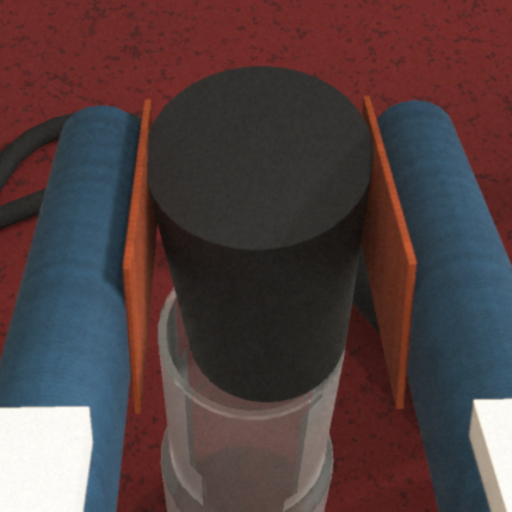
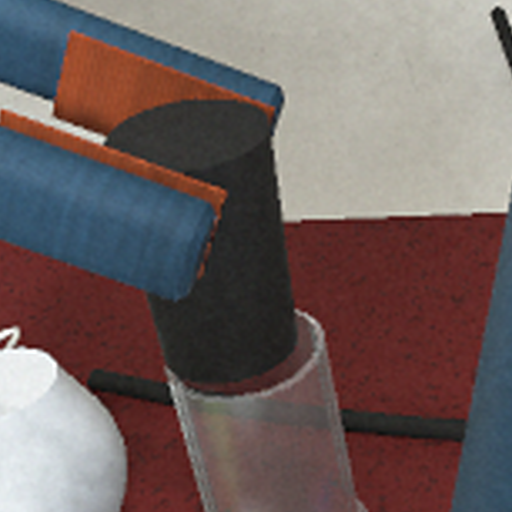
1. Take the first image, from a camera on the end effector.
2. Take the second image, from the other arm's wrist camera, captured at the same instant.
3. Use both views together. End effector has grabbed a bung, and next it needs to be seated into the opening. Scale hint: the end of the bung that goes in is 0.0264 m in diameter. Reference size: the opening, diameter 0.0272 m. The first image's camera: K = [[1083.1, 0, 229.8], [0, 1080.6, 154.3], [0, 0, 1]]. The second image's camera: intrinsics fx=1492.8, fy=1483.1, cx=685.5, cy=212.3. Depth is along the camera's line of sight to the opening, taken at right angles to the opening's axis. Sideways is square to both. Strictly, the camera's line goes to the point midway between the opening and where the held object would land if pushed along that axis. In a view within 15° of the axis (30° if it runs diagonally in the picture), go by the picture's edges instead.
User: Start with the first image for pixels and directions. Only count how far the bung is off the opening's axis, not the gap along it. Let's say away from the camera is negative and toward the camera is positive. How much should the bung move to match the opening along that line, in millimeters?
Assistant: -1 mm
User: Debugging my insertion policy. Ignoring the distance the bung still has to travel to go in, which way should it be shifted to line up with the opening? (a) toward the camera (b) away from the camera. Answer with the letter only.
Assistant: b
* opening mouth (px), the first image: [252, 329]
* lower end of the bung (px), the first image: [267, 328]
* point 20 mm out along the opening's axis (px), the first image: [254, 265]
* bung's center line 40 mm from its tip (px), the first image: [259, 178]
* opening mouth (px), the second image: [245, 350]
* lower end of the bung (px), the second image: [231, 344]
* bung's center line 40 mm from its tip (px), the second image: [193, 161]
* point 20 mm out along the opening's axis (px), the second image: [225, 266]
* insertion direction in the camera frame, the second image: [0.02, 0.83, 0.56]
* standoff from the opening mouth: 3 mm
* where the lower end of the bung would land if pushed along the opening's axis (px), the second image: [235, 357]
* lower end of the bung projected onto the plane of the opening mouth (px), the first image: [266, 337]
